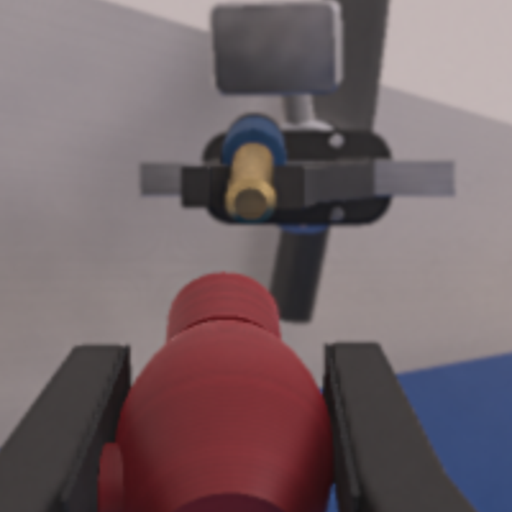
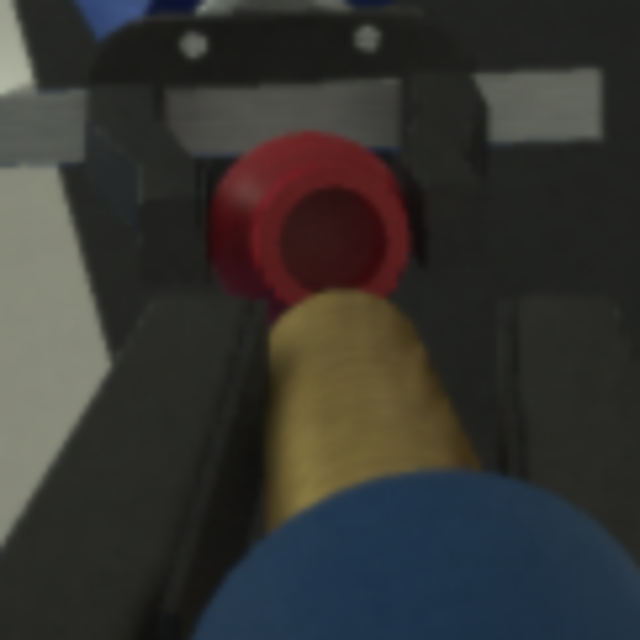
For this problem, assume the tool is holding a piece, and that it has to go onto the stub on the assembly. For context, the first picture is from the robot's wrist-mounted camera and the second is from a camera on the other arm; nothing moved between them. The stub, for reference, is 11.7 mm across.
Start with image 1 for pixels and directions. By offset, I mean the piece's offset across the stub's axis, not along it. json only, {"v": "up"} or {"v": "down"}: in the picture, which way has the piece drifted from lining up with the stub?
{"v": "down"}
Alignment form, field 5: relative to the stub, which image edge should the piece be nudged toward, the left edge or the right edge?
Right edge
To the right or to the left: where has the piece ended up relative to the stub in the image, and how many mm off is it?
To the left, 3.2 mm
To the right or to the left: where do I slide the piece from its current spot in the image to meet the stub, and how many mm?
To the right, 3.2 mm
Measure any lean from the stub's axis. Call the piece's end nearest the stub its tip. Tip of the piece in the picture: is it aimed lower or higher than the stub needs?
higher
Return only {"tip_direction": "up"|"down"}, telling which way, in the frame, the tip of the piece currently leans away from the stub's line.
{"tip_direction": "up"}
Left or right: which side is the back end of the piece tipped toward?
Right
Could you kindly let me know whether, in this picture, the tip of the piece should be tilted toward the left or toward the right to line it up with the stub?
The tip should be tilted toward the right.
